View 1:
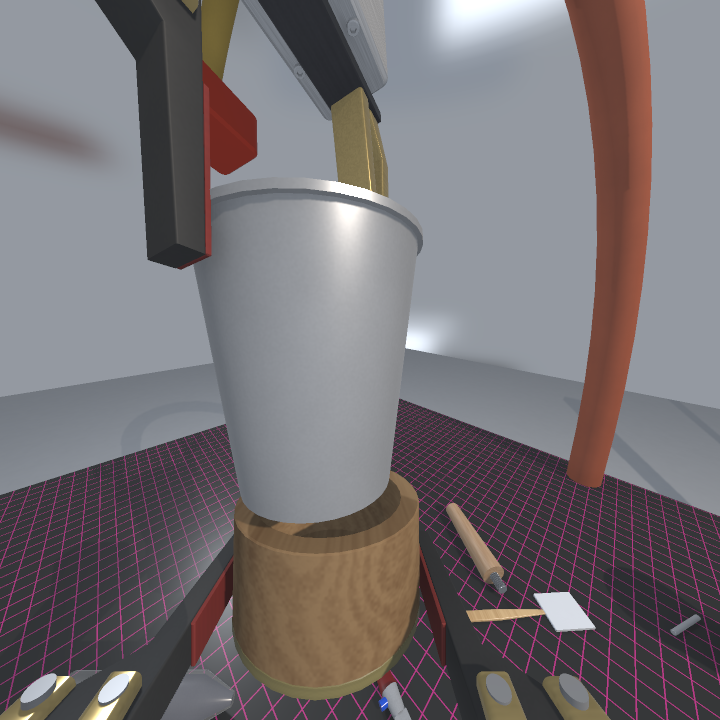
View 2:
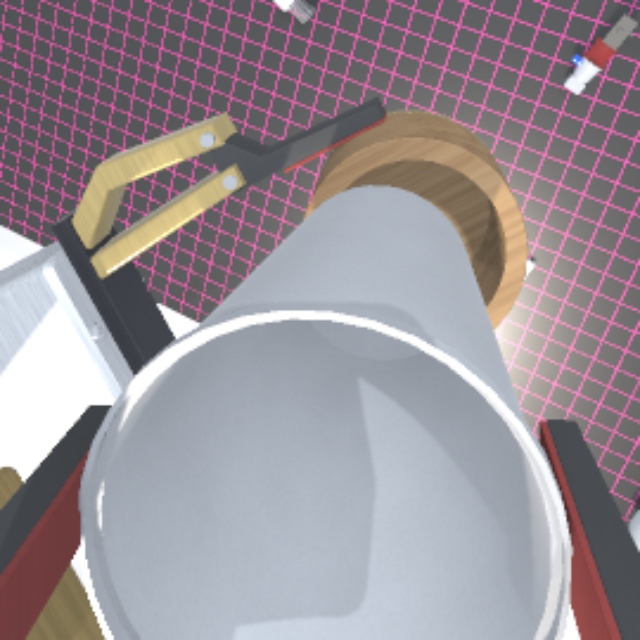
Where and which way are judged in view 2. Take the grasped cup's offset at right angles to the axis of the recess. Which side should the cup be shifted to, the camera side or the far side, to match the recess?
The camera side, 1.4 mm.

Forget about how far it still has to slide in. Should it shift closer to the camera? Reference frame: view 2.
Yes

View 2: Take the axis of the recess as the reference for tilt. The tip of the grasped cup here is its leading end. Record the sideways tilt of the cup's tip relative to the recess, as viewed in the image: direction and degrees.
Right, 5°

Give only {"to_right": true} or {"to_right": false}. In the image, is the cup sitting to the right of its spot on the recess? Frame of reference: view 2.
{"to_right": false}

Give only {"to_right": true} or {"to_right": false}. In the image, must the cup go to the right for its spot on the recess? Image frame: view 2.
{"to_right": true}

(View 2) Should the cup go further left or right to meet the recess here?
right
